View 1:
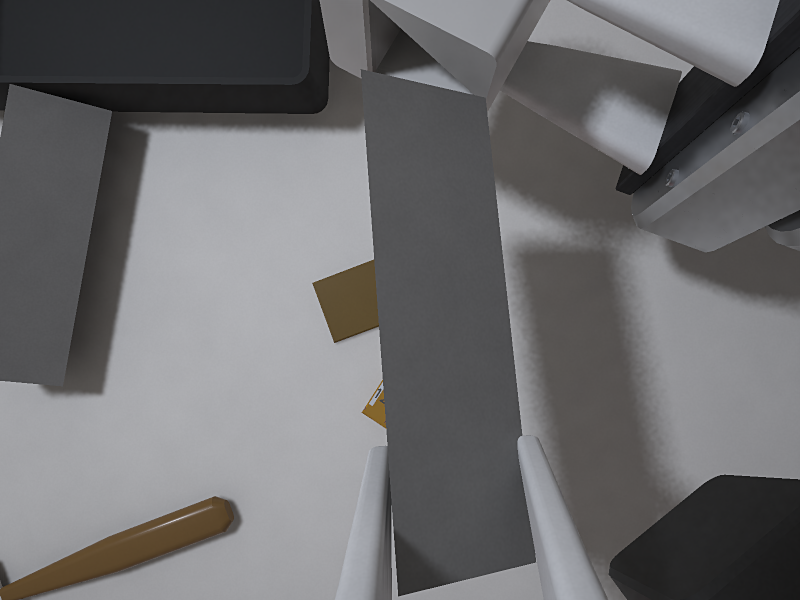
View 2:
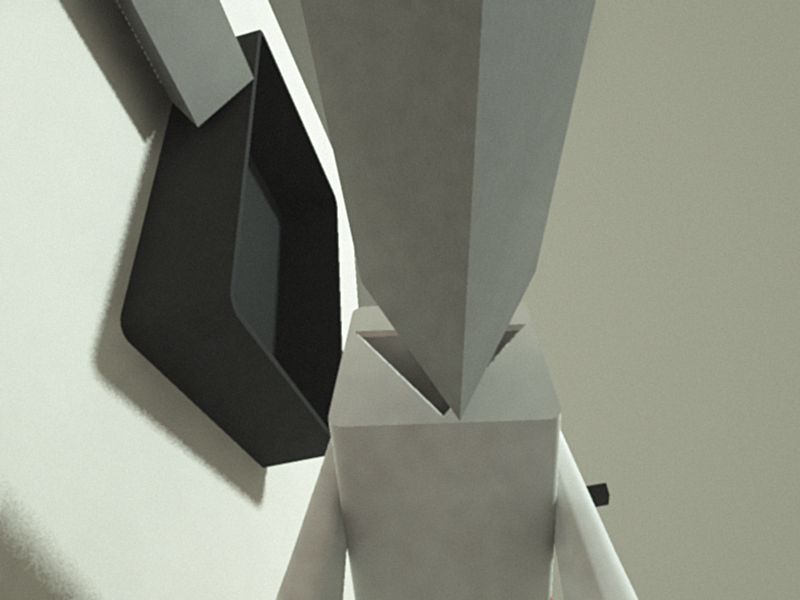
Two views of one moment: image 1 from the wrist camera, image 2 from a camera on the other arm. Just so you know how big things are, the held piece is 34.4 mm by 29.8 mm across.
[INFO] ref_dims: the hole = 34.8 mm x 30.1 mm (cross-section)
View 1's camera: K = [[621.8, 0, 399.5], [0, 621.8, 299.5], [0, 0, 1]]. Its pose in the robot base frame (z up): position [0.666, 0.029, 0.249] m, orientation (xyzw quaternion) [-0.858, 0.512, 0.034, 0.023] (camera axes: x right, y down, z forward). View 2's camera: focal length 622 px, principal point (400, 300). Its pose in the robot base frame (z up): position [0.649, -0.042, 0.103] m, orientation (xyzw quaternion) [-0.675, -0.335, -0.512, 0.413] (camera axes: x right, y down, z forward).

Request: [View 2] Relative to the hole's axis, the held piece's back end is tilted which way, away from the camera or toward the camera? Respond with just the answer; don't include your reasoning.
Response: toward

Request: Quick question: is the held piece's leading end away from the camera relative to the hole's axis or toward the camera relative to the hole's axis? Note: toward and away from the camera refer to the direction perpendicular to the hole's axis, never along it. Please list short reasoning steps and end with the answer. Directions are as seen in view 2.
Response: View 2: tip at (451, 320), hole at (440, 353)
View 1: tip at (405, 103), hole at (403, 60)
Let g be the gap along the axis, d the offset away from view 2's camera, and s the offset to the right in view 2
s ≈ 2.4 mm
In view 2 it looks 6.0 mm out along the axis: 0.86 g + 0.51 d - 0.01 s = 6.0
In view 1 it looks 5.8 mm across the axis (right is positive): -0.97 d - 0.25 s = 5.8
Solving: g = 10.9 mm, d = -6.6 mm
Answer: toward

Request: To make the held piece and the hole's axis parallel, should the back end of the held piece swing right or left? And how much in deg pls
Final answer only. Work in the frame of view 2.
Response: 1° left

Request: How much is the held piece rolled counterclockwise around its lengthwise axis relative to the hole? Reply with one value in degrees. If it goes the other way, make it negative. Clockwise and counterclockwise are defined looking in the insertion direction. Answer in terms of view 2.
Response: 1
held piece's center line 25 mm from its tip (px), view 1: (413, 200)
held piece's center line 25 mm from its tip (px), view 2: (452, 241)
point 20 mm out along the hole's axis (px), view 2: (436, 263)
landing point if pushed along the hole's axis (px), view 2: (453, 370)
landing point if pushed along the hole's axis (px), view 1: (426, 67)

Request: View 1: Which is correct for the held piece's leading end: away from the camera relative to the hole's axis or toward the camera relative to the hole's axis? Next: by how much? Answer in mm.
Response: 3.9 mm toward
